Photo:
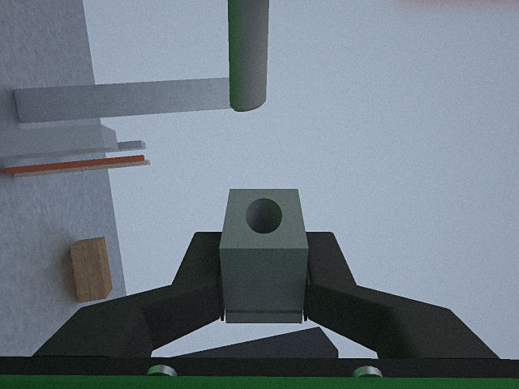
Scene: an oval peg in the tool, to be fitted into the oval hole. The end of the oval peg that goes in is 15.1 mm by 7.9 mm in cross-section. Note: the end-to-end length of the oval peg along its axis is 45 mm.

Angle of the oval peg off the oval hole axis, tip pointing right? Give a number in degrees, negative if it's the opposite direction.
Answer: -2
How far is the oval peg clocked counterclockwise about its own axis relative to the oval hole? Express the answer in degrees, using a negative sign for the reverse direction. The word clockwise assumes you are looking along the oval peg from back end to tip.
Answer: -20
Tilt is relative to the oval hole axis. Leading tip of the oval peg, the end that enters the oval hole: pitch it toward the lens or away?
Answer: Away
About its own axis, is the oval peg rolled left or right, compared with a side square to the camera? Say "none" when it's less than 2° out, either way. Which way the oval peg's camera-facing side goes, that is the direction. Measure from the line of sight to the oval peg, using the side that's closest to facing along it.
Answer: left
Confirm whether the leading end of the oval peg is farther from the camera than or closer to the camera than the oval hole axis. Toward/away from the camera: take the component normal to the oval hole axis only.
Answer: farther
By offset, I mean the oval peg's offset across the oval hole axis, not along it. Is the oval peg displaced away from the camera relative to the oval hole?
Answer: Yes
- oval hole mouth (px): (263, 214)
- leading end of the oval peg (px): (248, 105)
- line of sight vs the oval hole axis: 56°
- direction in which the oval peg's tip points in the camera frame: [-0.02, 0.88, 0.48]
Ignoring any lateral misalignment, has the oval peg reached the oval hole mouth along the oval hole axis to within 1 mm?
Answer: no
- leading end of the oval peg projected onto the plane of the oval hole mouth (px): (250, 196)
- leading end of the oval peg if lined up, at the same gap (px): (263, 117)
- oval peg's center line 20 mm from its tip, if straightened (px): (246, 17)
